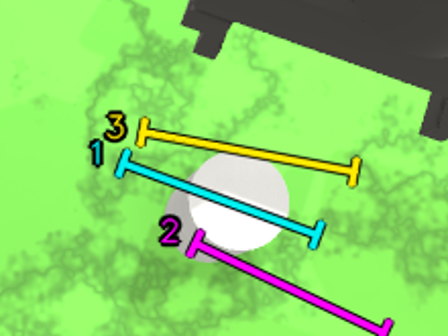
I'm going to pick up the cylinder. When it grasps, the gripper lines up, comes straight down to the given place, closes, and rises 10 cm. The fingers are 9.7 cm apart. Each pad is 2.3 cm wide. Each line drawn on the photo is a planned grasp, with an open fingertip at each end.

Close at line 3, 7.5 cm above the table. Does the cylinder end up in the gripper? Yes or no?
No
